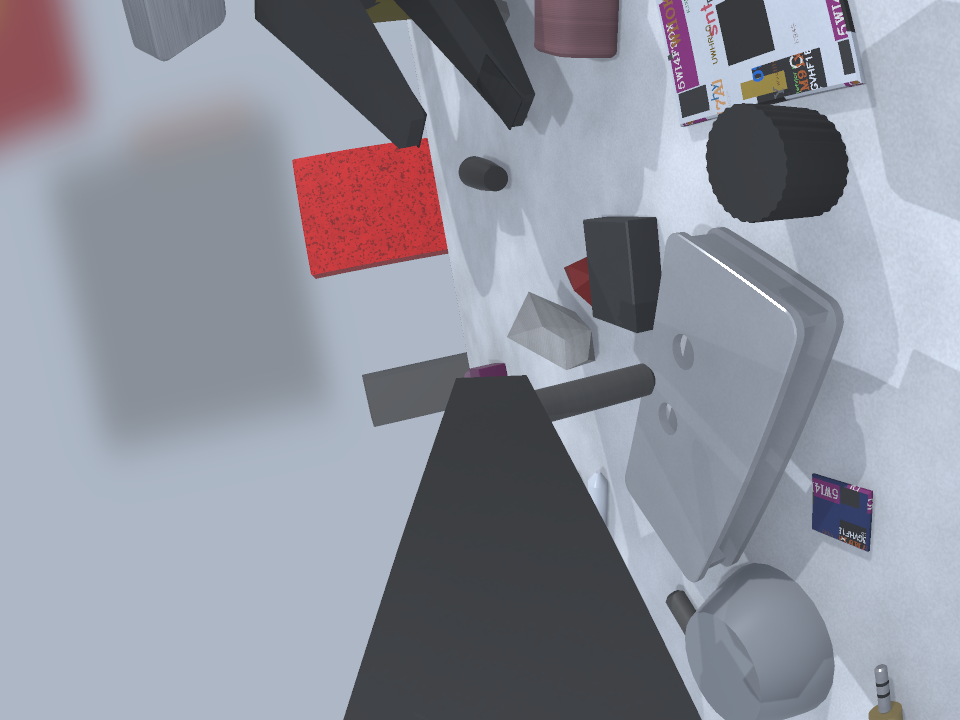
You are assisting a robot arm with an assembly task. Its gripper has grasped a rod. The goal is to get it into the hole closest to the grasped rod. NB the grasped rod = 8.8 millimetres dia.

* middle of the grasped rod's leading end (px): [649, 378]
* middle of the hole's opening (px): [682, 352]
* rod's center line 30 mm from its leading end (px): [548, 404]
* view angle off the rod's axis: 60°
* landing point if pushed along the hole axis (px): [683, 368]
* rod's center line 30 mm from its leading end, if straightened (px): [548, 404]
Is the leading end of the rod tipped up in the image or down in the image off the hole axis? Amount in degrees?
0°
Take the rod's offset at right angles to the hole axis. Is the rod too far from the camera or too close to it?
Too far from the camera, by 2 mm.
